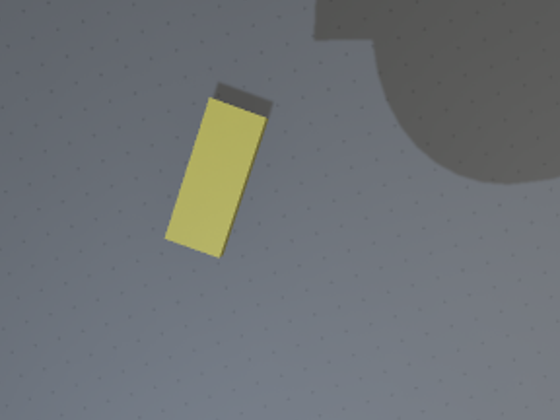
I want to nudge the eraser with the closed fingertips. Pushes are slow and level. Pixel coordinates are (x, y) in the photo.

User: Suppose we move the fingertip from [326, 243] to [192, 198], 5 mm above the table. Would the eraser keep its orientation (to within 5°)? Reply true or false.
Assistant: false
